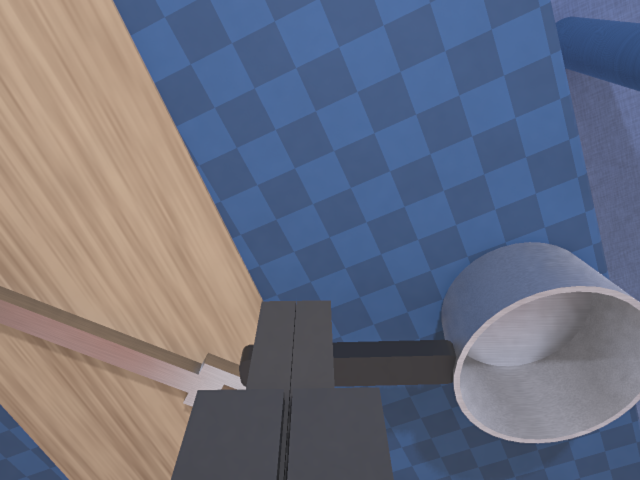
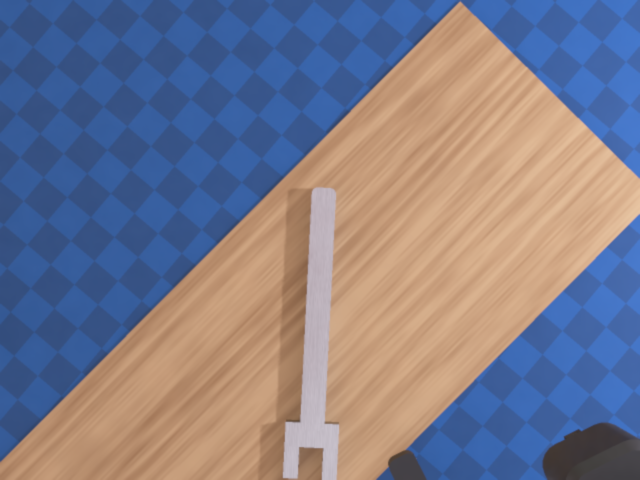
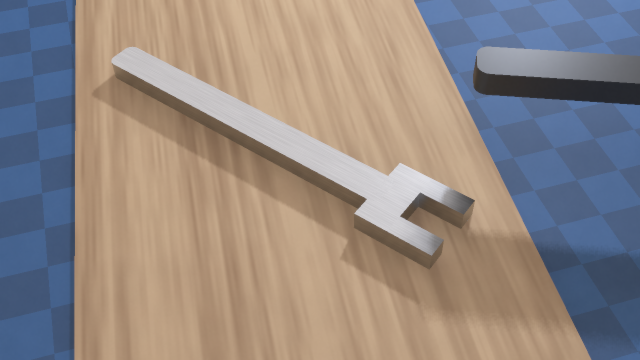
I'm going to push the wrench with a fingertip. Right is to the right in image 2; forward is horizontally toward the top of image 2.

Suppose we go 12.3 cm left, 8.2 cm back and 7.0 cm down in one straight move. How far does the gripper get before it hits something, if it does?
All the way
